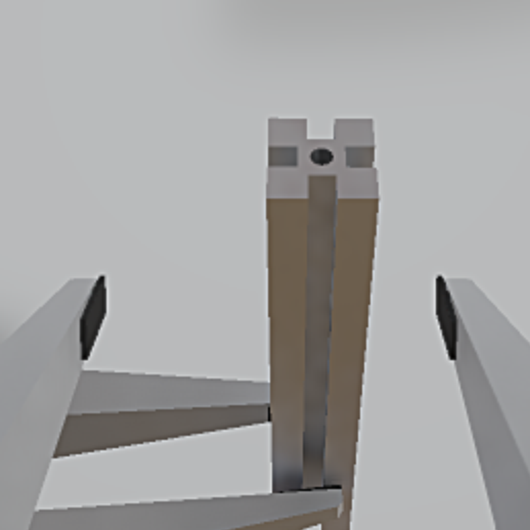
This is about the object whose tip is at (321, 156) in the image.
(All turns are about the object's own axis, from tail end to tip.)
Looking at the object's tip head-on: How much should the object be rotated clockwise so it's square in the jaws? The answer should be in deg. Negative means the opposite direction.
-7
